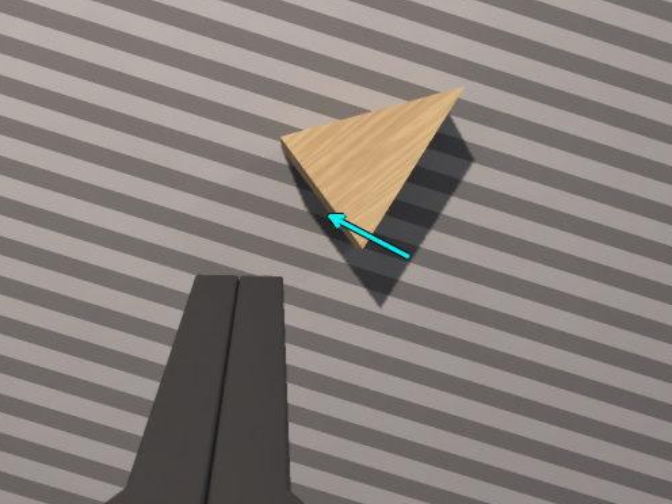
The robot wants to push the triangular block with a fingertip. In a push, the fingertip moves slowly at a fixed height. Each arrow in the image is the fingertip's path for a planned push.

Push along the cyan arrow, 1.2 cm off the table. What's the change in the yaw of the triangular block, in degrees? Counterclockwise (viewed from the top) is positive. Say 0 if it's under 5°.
-36
